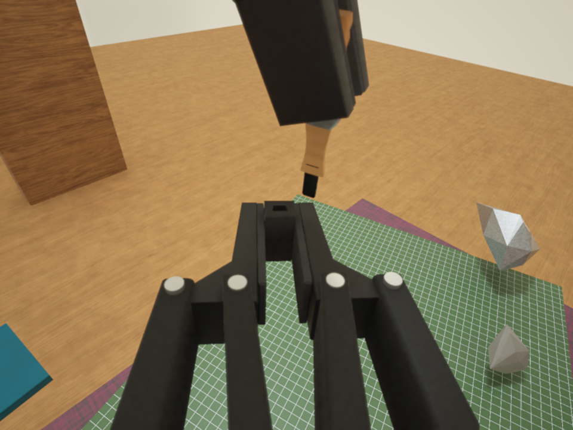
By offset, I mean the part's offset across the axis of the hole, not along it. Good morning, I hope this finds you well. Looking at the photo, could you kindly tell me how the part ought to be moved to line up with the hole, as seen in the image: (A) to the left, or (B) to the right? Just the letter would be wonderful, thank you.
A
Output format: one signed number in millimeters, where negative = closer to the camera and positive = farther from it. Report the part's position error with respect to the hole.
5.3
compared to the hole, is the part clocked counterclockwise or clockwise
clockwise
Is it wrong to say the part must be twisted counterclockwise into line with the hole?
No
